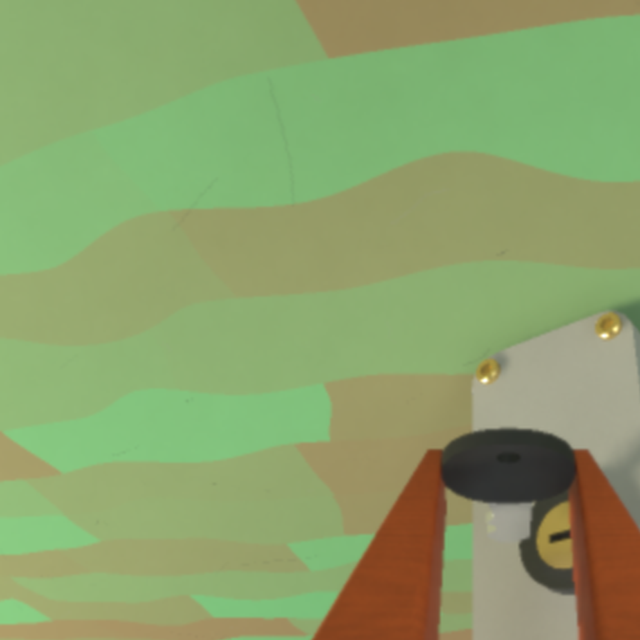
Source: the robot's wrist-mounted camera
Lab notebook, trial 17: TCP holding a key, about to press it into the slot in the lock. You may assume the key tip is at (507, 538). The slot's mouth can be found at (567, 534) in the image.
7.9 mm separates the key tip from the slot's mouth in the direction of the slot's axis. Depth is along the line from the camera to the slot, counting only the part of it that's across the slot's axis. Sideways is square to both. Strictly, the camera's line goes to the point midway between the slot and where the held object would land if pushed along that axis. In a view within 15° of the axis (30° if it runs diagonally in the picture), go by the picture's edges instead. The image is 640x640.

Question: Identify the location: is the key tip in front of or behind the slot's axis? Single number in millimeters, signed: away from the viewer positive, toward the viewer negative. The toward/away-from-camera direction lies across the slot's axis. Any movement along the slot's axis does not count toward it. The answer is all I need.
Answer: 6.9
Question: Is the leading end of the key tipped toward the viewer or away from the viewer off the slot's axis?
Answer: Away
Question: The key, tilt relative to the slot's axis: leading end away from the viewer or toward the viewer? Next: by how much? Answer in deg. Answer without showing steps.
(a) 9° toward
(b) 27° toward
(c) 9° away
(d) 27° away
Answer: d
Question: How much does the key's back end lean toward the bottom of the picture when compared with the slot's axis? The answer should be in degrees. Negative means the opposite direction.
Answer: -20
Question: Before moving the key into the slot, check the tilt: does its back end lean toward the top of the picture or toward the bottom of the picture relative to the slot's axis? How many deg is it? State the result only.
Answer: Up, 20°
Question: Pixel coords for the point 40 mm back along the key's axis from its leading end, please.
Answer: (508, 445)
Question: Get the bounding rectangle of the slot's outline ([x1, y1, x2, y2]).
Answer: [548, 524, 587, 544]
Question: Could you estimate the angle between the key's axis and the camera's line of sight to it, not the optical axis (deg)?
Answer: 22°
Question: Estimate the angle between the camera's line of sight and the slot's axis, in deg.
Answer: 35°
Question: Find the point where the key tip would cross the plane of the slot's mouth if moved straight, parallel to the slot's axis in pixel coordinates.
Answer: (527, 549)
